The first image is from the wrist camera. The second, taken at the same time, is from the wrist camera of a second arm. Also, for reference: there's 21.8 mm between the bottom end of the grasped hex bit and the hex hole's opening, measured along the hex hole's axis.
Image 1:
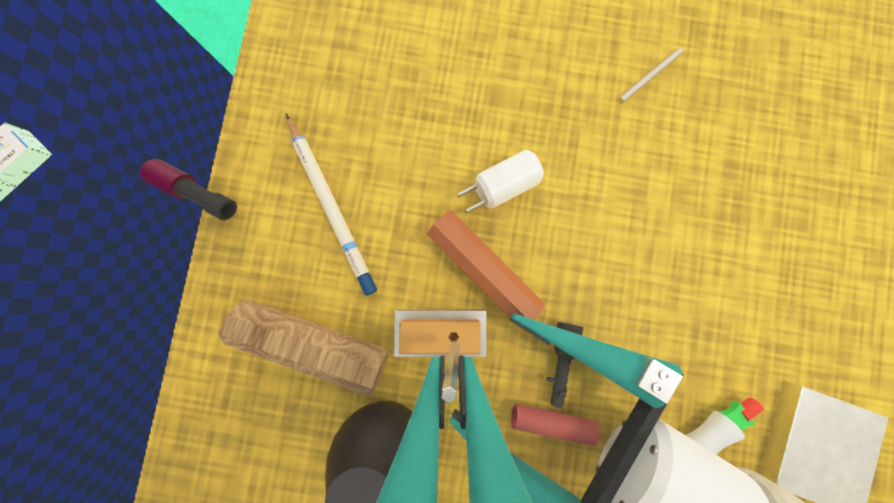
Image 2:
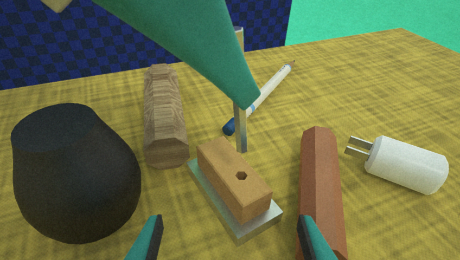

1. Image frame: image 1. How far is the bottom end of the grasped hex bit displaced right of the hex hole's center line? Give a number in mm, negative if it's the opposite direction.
+0.5
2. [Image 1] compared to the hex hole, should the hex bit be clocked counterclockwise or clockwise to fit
clockwise
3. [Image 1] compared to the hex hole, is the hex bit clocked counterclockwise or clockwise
counterclockwise
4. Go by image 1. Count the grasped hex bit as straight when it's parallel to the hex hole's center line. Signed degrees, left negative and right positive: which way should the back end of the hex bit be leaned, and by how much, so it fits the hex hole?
+4°
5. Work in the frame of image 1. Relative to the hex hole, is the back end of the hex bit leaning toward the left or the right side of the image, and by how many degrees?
Toward the left side, 4 degrees
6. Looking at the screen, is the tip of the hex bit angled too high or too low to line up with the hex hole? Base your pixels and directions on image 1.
Too high
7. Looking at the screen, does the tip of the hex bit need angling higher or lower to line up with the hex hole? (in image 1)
Lower
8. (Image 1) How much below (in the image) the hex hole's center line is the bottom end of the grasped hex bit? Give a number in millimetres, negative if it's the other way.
+1.4
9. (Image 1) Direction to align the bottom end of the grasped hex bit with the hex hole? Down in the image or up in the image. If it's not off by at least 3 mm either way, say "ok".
ok
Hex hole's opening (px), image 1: [453, 337]
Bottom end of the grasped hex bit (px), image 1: [455, 346]
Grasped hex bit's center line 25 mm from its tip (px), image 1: [453, 361]
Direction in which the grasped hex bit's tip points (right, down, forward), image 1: [0.05, -0.01, 1.00]
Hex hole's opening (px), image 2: [241, 175]
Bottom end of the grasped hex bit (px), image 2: [242, 149]
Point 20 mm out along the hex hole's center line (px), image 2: [243, 150]
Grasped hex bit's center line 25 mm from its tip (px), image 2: [239, 110]
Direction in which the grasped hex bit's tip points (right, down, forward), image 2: [0.07, 0.76, 0.64]
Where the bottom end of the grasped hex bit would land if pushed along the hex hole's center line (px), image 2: [239, 177]
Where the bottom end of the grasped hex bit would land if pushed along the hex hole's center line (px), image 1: [454, 339]
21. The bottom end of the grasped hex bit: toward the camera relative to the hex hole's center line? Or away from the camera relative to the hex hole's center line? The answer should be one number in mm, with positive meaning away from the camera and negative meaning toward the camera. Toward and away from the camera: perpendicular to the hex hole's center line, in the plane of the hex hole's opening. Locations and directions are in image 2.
-1.2
